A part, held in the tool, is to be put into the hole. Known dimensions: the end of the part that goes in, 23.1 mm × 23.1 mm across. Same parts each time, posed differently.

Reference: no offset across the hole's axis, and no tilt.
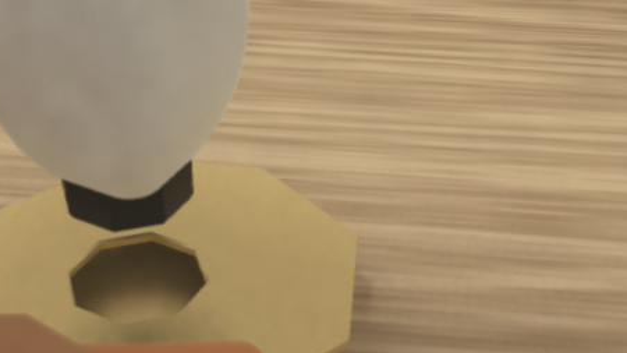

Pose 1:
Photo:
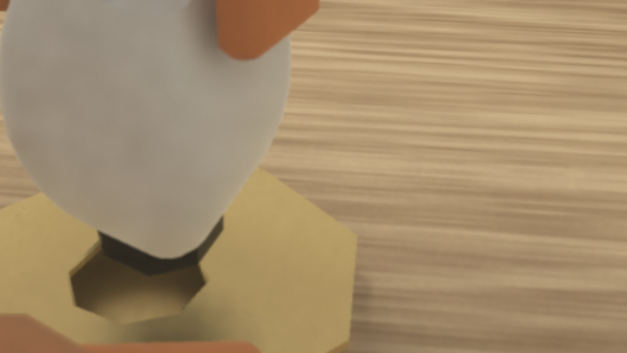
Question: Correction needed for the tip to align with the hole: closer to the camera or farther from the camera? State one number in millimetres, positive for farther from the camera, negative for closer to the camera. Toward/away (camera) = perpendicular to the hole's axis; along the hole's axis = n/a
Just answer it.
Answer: 1.5
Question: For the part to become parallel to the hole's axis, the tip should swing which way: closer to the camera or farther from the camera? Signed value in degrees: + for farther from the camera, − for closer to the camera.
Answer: -14
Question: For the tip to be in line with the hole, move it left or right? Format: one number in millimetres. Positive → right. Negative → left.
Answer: -5.1
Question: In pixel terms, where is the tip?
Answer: (158, 226)

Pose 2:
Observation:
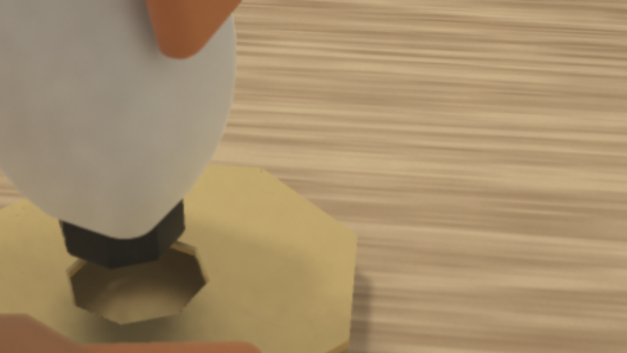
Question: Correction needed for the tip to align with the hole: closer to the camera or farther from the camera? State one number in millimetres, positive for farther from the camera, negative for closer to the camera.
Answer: -3.3
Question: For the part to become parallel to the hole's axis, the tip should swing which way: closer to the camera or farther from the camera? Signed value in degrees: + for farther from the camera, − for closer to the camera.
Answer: 0
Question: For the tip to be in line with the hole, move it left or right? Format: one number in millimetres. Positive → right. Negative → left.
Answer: 1.9
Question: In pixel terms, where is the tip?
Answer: (122, 231)
